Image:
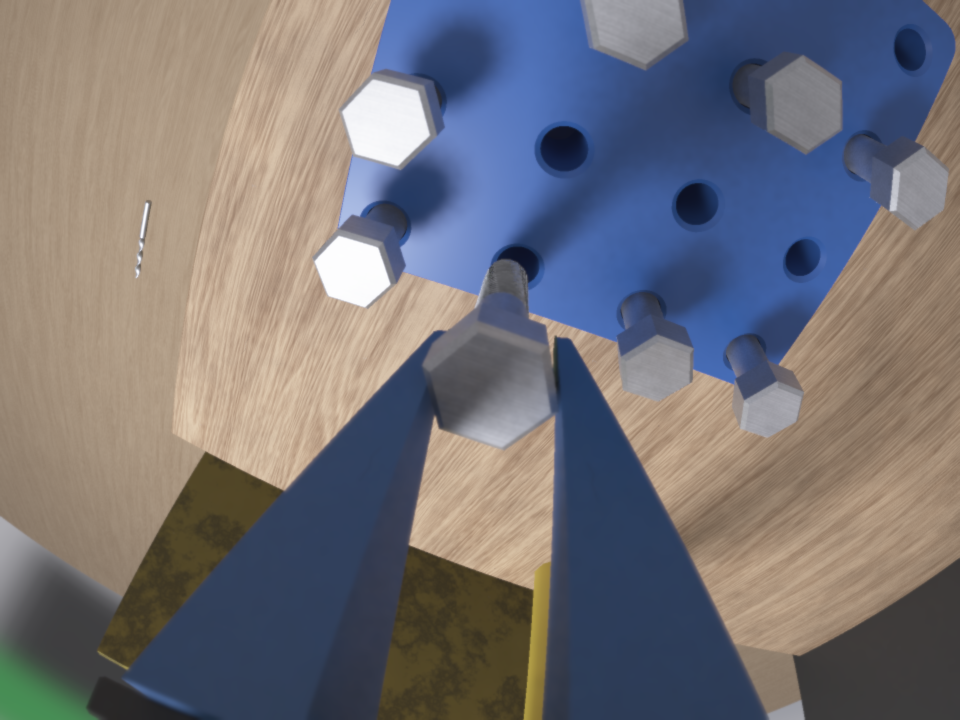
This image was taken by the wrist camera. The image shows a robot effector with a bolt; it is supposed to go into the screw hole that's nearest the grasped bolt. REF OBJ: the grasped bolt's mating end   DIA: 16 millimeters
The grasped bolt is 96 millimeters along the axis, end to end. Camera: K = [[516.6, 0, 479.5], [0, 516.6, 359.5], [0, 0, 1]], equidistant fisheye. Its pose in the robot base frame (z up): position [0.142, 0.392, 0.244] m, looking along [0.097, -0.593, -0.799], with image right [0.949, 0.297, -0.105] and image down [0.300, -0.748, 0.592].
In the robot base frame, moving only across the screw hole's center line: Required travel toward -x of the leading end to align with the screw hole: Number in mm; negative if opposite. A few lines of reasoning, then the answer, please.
Move to the right ≈ 3.7 mm, along [0.97, 0.23, 0.00]
Move further from the camera ≈ -2.3 mm, along [0.23, -0.97, 0.00]
x: 3.7 × 0.97 + -2.3 × 0.23 = 3.1 mm
=> -3.1
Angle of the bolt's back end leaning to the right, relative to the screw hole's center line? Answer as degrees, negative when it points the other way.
0
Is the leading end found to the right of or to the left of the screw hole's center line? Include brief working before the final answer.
Leading end at (506, 279), screw hole at (517, 268)
Gap along the axis ≈ 5.8 mm
Pushed straight in, it lands at (507, 272)
Its miss has a component of 9.8 px to the left
Scale that way ≈ 2.65 px/mm
Offset = 9.8 / 2.65 = 3.7 mm
=> left
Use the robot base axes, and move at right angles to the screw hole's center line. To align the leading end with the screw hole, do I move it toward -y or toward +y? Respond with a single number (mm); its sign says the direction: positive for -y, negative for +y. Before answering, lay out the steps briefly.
Move to the right ≈ 3.7 mm, along [0.97, 0.23, 0.00]
Move further from the camera ≈ -2.3 mm, along [0.23, -0.97, 0.00]
y: 3.7 × 0.23 + -2.3 × -0.97 = 3.1 mm
=> -3.1
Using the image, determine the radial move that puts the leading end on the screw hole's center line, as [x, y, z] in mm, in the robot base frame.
[3.1, 3.1, 0.0]
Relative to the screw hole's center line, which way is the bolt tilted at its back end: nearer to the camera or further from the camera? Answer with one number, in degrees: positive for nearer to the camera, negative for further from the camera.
14
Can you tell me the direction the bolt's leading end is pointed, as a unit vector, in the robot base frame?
[0.05, -0.24, -0.97]
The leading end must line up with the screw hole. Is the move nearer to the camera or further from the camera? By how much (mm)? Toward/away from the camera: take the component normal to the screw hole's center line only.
nearer, 2.3 mm
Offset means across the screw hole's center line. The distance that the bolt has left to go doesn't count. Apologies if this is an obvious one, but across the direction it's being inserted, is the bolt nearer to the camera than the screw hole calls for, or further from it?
further
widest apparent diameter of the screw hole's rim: 44 px
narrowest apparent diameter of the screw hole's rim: 39 px
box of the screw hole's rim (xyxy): [495, 248, 539, 287]
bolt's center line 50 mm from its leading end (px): (500, 320)
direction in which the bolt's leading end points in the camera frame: [0.08, -0.38, 0.92]
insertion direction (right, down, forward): [0.11, -0.59, 0.80]
